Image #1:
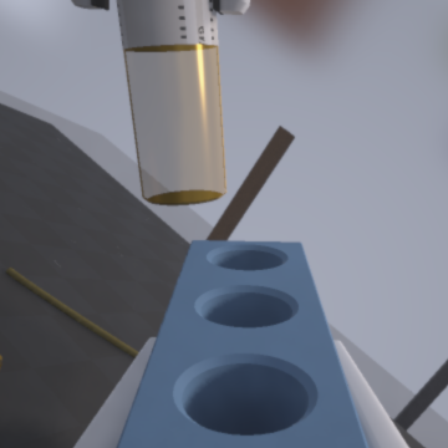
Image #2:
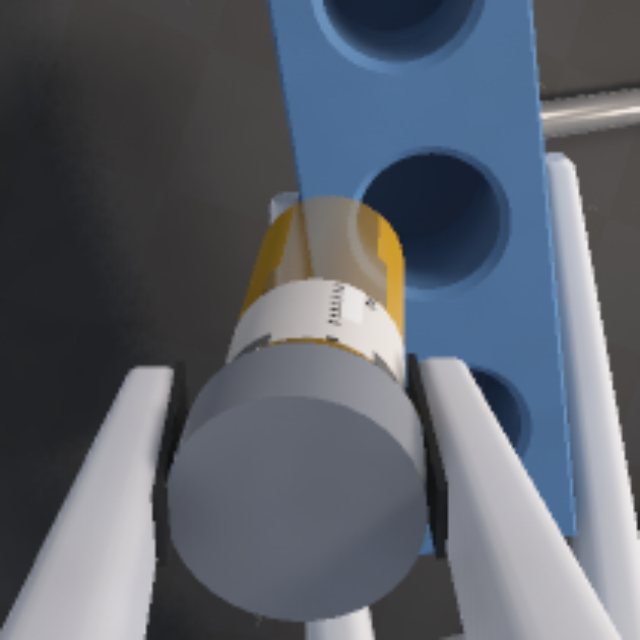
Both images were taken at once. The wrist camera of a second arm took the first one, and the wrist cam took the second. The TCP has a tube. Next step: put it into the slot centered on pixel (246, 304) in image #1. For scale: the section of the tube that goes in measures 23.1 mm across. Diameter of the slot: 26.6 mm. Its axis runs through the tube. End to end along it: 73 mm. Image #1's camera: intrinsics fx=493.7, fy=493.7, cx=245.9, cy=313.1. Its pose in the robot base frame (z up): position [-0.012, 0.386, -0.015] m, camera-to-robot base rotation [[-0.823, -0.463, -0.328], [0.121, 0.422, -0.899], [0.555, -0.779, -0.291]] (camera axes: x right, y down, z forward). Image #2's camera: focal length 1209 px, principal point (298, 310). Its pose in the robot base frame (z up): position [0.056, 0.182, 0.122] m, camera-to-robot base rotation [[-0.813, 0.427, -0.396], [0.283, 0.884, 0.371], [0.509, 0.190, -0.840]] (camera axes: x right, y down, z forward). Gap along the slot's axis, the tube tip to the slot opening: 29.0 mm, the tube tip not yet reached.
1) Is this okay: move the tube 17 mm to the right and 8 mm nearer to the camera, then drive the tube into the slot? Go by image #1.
No. Tilt the tube's tail end 3° to the right, pivoting on its tip. Then make that move, and slide it straight in.
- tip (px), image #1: (185, 197)
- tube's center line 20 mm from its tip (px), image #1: (177, 119)
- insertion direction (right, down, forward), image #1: [-0.02, 0.91, 0.42]
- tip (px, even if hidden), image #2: (331, 262)
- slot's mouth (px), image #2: (429, 225)
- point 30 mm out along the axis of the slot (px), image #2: (444, 286)
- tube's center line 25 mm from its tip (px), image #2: (322, 326)
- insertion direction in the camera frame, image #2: [0.02, -0.39, 0.92]
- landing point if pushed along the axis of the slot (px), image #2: (329, 206)
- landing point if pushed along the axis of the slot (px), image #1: (188, 294)
